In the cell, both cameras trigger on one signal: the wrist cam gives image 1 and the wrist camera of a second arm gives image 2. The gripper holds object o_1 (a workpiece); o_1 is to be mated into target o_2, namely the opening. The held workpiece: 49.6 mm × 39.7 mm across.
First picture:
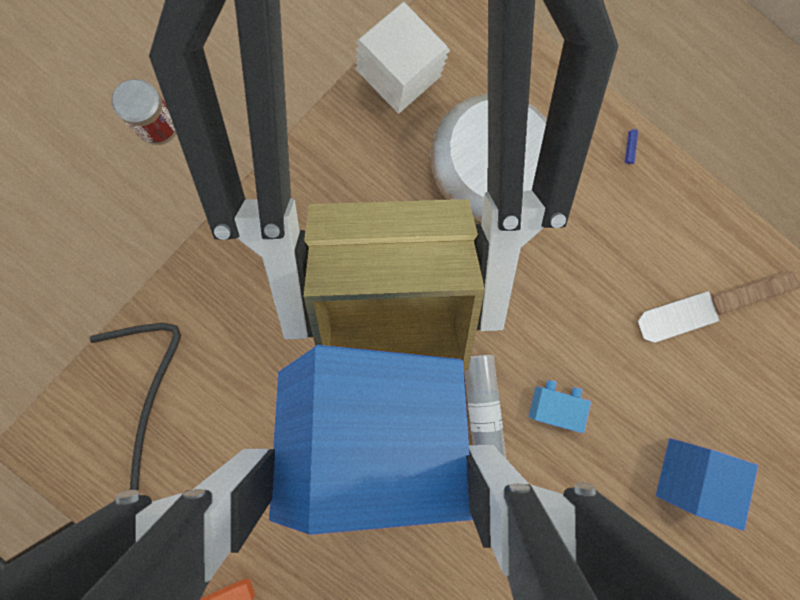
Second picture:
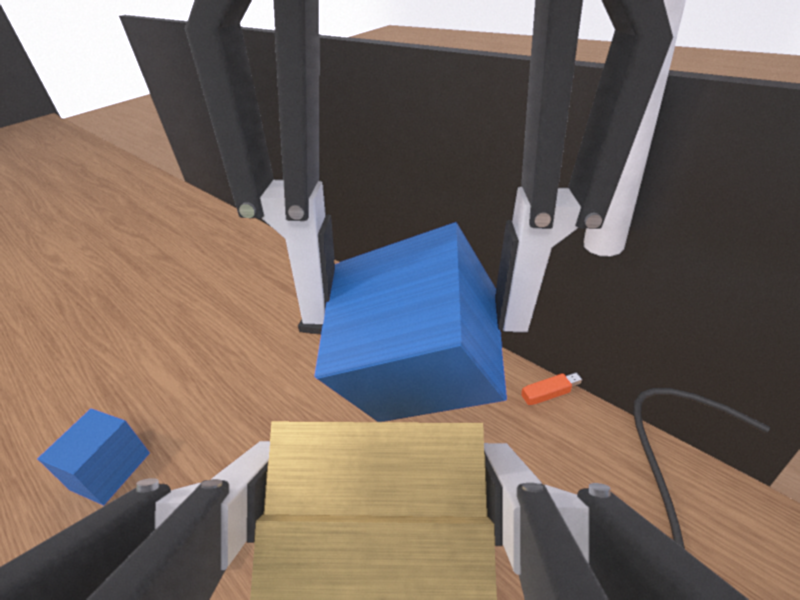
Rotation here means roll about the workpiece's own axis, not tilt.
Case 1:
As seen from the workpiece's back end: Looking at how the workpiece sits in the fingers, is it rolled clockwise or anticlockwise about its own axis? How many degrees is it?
28° clockwise

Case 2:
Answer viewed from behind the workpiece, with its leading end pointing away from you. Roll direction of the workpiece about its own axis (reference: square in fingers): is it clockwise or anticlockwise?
clockwise

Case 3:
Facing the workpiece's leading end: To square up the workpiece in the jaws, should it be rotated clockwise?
yes

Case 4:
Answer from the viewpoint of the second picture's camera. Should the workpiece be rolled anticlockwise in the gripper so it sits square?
no
